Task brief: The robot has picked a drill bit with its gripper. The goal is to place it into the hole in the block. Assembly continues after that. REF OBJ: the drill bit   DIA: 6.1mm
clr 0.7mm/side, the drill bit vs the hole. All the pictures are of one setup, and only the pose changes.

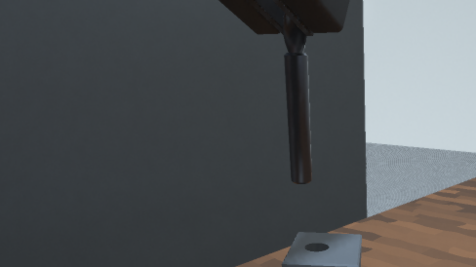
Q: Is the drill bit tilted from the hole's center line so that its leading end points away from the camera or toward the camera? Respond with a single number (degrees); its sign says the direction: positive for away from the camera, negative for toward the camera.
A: +3

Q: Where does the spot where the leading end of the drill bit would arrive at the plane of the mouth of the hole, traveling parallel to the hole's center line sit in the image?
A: [303, 245]

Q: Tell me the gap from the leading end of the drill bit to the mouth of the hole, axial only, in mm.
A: 19.8 mm

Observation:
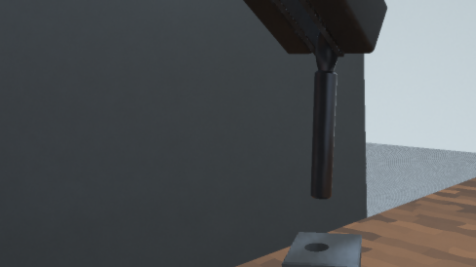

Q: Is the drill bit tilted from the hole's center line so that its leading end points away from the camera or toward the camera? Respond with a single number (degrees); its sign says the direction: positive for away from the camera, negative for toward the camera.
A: -5

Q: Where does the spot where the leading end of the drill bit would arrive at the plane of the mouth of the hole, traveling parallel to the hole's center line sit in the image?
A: [321, 248]

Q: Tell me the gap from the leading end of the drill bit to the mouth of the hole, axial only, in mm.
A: 15.9 mm

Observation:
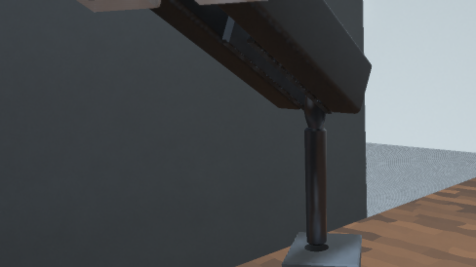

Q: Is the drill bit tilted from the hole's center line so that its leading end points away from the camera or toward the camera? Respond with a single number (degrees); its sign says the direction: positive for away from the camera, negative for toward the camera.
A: 0

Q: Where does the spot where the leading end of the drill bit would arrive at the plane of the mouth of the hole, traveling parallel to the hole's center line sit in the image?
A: [316, 247]

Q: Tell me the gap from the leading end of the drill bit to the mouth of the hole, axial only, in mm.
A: 1.5 mm

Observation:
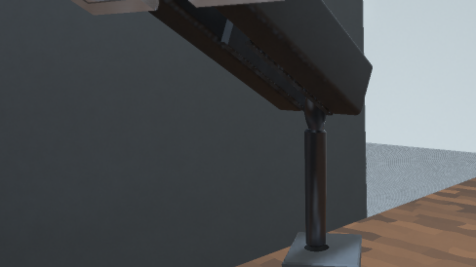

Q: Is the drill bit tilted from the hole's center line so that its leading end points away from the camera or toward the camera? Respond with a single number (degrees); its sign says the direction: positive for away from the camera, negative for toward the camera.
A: 0

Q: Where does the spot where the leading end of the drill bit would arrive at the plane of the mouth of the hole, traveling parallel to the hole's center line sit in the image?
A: [315, 247]

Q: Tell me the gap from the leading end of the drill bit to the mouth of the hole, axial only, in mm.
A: 1.1 mm
